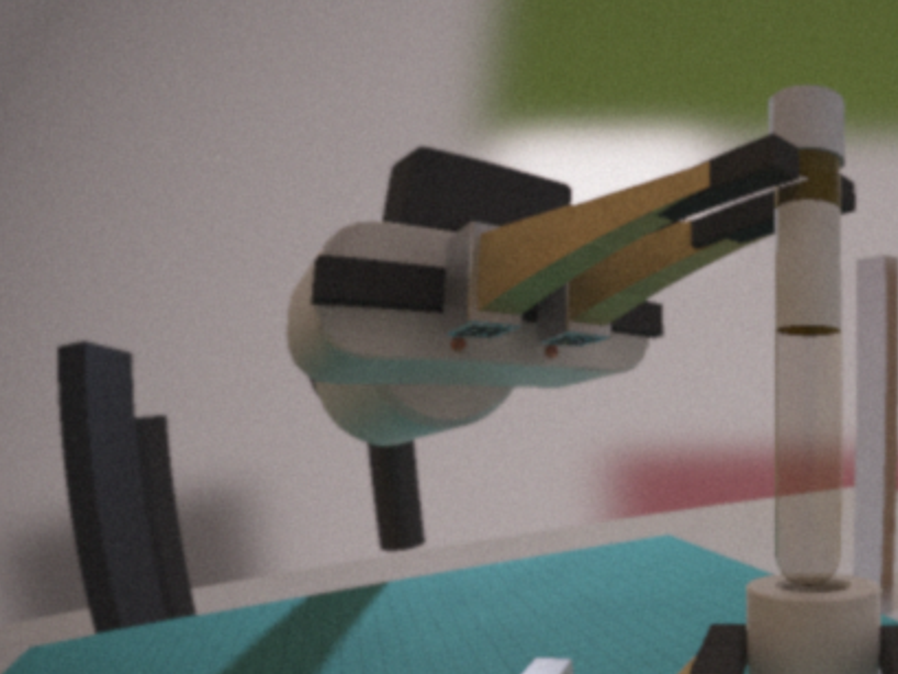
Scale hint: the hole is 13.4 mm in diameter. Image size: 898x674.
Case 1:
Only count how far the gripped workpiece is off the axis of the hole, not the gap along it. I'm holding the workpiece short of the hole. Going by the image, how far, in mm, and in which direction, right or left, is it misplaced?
1.2 mm, left
